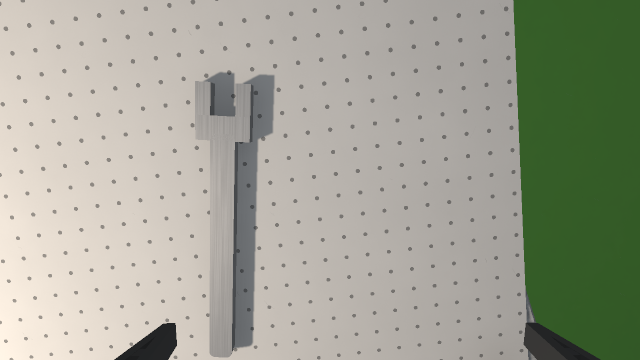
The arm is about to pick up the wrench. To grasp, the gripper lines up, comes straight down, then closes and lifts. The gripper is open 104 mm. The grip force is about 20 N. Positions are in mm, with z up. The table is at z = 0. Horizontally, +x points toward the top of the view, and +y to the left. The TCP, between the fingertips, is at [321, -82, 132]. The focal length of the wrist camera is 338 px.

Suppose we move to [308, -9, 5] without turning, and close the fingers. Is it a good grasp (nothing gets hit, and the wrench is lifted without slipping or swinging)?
Yes.

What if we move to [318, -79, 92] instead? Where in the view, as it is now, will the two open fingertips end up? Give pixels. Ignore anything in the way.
[209, 283] and [459, 283]

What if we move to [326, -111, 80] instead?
[288, 252] and [519, 252]
